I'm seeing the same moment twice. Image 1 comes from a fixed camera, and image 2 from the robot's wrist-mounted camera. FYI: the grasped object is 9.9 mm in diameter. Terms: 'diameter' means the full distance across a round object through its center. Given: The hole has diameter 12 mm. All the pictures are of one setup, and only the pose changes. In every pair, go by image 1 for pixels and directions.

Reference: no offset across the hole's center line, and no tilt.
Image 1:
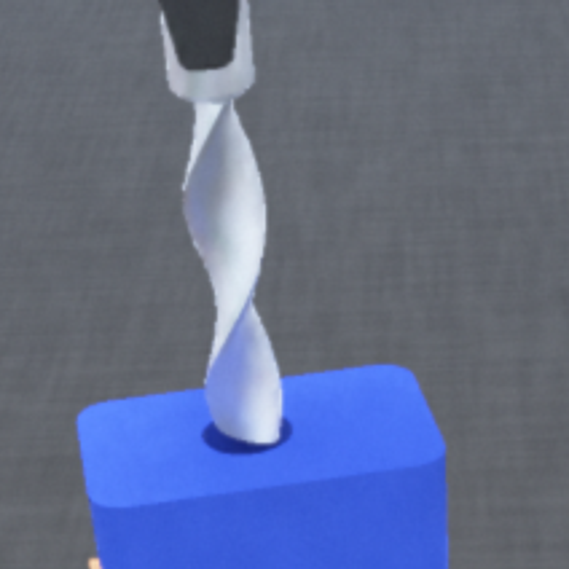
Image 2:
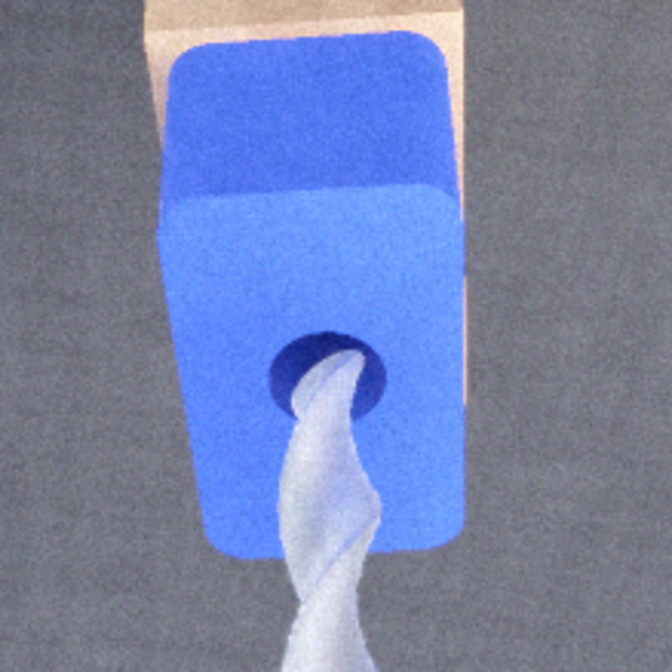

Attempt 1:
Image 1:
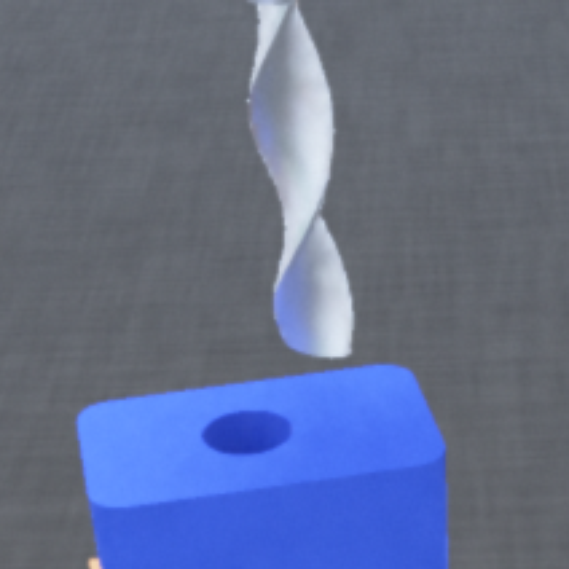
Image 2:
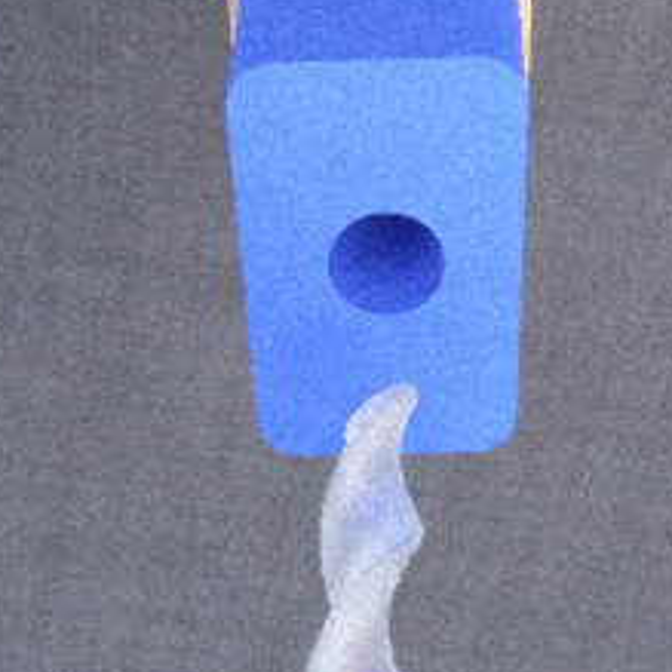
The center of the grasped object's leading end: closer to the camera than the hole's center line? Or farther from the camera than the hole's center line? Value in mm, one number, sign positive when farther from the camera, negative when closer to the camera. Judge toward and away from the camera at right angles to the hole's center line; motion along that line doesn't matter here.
0.4
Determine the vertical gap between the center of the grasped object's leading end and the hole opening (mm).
11.2 mm
